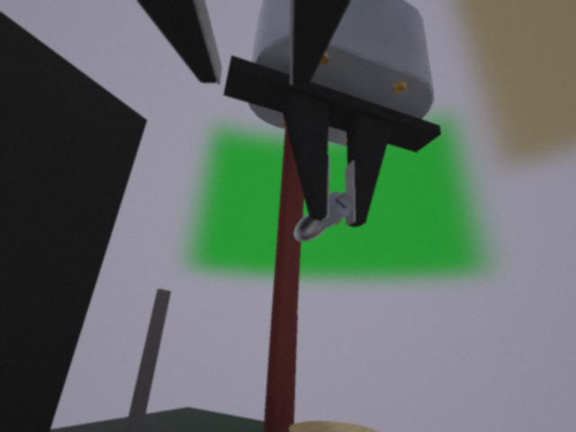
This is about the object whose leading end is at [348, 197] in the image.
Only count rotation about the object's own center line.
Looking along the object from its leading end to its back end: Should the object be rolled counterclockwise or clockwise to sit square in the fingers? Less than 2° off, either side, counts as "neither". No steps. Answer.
counterclockwise
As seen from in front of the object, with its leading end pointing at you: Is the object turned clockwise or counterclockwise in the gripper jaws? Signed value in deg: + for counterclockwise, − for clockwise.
-29
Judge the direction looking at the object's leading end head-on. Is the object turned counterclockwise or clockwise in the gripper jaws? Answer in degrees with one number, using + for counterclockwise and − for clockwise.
-29
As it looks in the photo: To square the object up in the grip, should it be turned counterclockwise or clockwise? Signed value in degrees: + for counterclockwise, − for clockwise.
29
